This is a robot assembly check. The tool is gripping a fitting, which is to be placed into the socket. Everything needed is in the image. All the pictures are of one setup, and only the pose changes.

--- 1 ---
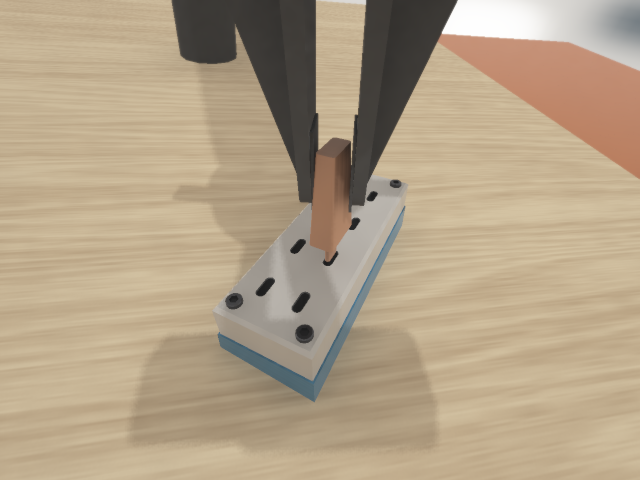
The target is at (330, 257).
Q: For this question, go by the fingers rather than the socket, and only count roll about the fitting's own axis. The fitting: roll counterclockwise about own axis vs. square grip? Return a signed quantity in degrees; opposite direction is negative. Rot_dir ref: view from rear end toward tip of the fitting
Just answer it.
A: -21.3
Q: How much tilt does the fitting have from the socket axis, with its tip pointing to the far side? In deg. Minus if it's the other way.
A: -0.2
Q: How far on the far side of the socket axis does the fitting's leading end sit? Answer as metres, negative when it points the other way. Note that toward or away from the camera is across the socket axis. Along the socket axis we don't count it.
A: -0.0002
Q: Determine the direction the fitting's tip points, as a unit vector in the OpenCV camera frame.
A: [0.00, 0.76, 0.65]

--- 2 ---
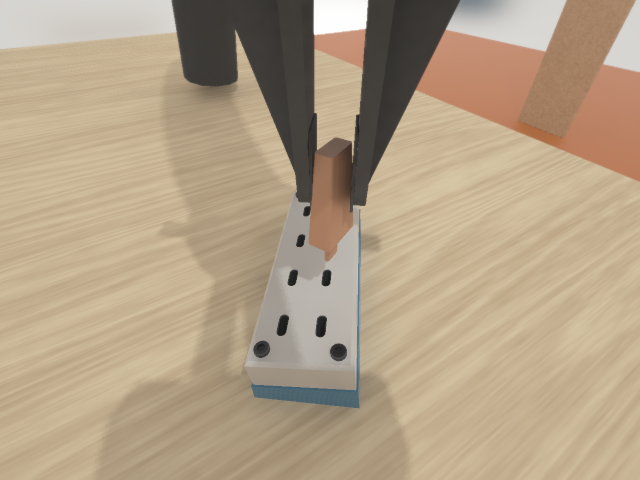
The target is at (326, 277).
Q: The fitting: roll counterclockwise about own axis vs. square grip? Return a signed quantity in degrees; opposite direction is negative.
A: -26.8
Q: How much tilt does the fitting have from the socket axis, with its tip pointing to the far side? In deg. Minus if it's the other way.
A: +0.8
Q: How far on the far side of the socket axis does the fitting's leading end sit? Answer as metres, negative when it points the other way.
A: -0.0029
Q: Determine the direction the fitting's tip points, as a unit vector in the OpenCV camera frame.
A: [0.00, 0.76, 0.65]

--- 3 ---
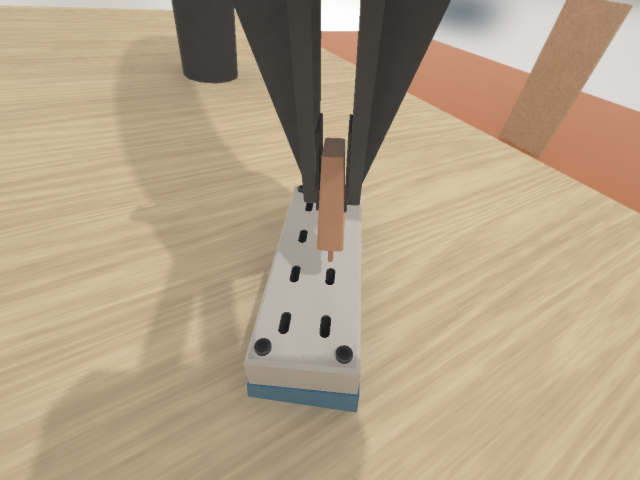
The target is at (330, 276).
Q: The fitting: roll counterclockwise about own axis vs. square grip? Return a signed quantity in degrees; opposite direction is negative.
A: 0.0
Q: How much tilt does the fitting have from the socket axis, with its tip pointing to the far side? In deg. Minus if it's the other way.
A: 0.0
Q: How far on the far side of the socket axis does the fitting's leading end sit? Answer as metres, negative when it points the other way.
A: 0.0000
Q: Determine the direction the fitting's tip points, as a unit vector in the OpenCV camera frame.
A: [0.00, 0.76, 0.65]

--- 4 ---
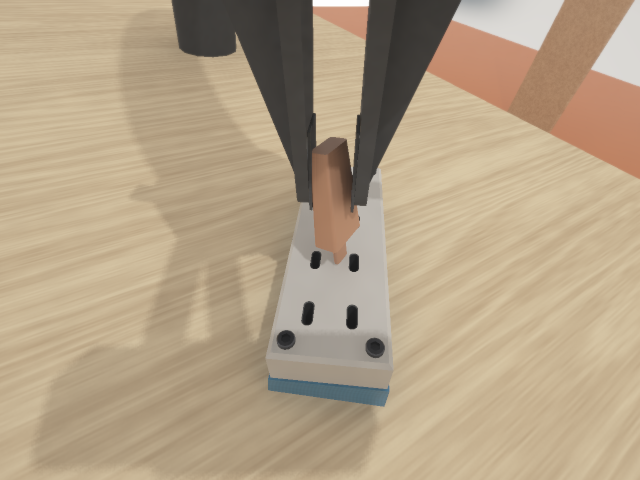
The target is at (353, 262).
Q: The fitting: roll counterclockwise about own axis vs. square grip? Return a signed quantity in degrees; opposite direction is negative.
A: -26.8
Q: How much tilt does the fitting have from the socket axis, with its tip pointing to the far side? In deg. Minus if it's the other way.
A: -6.3
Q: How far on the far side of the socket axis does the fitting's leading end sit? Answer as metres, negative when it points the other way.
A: +0.0007
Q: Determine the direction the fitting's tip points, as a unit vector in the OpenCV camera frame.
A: [0.11, 0.80, 0.59]

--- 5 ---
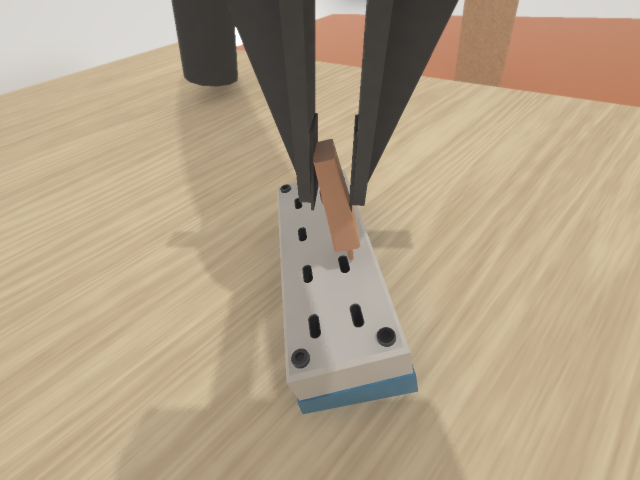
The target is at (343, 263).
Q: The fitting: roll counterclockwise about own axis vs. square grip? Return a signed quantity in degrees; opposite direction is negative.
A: +7.2
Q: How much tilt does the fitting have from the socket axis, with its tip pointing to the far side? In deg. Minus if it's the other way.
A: 0.0
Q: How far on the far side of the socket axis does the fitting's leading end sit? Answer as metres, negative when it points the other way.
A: +0.0024
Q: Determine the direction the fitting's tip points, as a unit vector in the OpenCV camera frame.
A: [0.24, 0.72, 0.65]

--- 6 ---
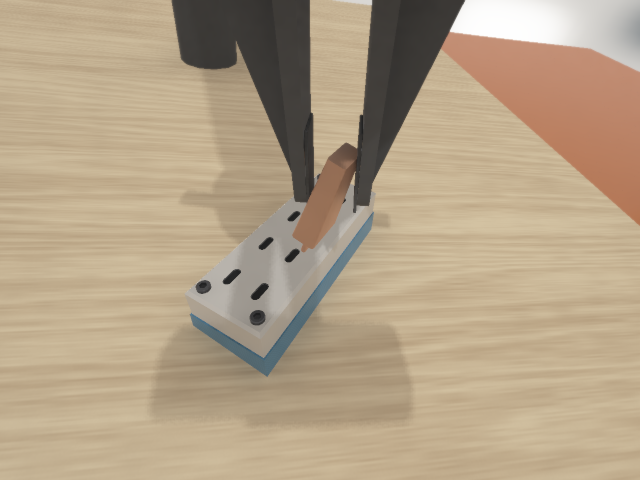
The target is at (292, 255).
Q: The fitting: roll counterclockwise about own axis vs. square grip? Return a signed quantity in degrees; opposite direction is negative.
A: -24.8
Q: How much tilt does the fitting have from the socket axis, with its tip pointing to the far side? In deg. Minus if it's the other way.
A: +8.5
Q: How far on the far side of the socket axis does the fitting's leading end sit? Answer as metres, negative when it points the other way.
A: -0.0105
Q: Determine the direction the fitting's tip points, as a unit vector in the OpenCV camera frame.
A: [-0.28, 0.63, 0.72]

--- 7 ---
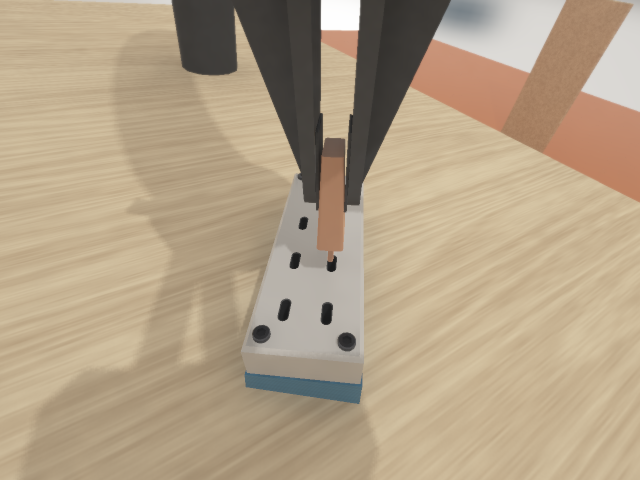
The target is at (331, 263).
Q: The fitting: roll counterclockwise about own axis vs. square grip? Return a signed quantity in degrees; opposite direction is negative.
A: 0.0
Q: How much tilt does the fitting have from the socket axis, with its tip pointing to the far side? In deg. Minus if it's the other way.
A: 0.0
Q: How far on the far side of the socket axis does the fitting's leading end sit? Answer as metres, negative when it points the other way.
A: 0.0000
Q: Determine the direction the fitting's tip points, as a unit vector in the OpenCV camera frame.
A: [0.00, 0.76, 0.65]

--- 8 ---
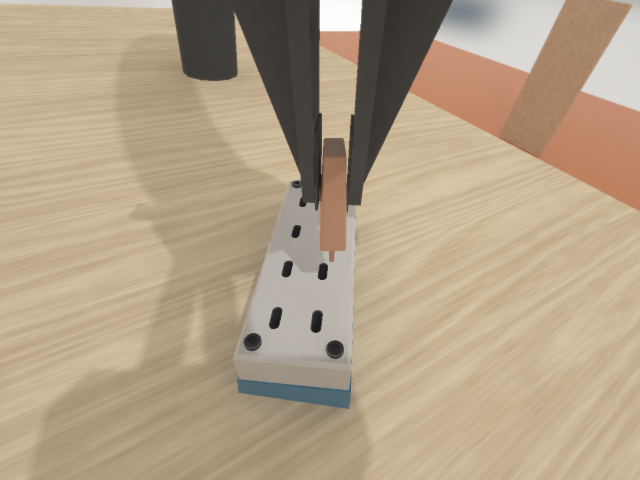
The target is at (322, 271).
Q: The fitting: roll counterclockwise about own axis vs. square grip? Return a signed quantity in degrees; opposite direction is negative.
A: +6.4
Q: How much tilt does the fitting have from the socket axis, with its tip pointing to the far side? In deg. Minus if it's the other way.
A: 0.0
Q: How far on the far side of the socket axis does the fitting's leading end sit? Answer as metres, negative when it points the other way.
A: -0.0001
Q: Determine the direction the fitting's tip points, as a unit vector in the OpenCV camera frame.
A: [0.00, 0.76, 0.65]
